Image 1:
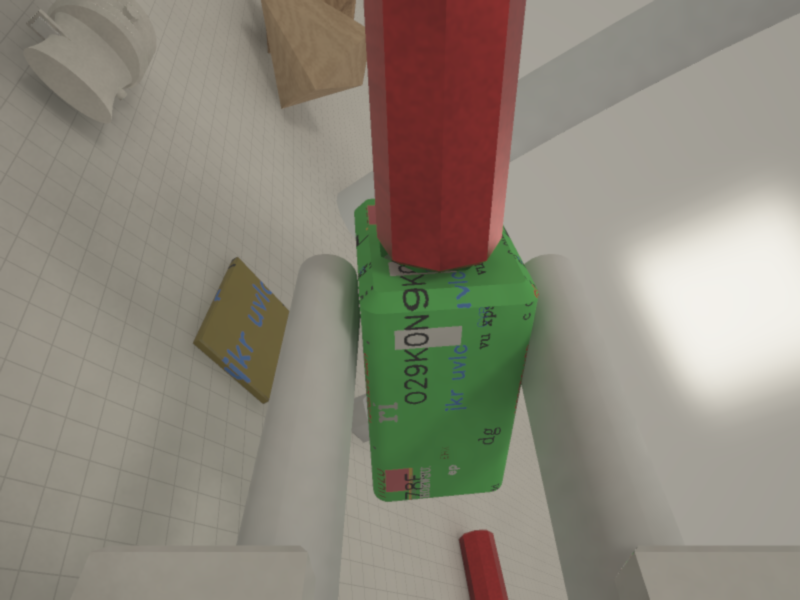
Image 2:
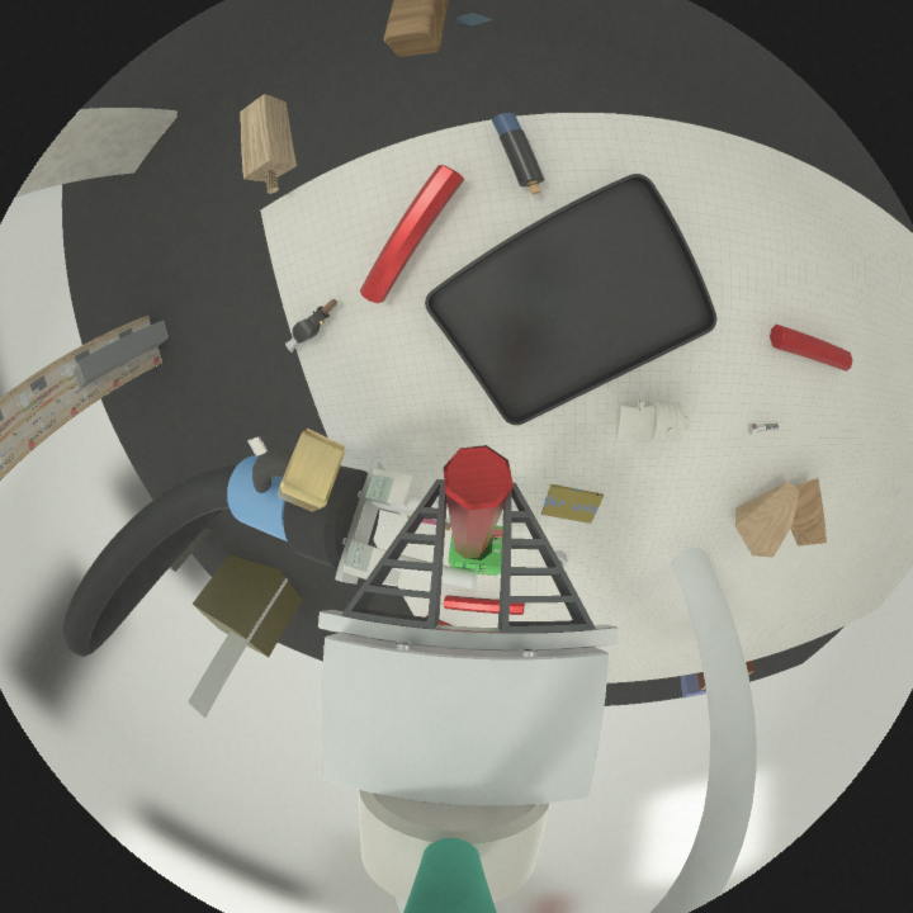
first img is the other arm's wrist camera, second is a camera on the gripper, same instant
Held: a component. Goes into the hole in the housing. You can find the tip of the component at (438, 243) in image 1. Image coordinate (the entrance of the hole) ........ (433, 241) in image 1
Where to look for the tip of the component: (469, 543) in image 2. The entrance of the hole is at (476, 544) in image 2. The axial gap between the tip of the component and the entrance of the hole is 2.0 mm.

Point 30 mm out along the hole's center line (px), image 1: (440, 51)
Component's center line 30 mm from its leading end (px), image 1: (443, 40)
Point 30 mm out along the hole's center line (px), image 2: (478, 535)
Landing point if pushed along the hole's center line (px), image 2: (469, 543)
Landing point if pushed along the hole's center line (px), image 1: (438, 253)
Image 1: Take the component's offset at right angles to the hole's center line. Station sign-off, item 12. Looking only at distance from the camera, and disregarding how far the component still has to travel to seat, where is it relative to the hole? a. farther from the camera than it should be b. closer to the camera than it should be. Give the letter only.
b
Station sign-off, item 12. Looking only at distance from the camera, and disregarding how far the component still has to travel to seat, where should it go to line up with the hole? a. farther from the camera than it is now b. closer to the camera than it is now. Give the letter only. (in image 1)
a
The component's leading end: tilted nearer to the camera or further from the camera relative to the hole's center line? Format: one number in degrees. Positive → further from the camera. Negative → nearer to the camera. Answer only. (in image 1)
-1.1
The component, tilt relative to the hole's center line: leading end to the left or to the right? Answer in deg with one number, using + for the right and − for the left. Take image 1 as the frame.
1.0
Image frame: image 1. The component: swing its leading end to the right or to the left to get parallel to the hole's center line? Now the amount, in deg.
Left, 1.0 degrees
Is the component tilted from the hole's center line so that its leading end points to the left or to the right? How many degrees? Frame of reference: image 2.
Left, 1.4 degrees
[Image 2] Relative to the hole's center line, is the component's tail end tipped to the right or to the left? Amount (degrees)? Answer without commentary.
Right, 1.4 degrees
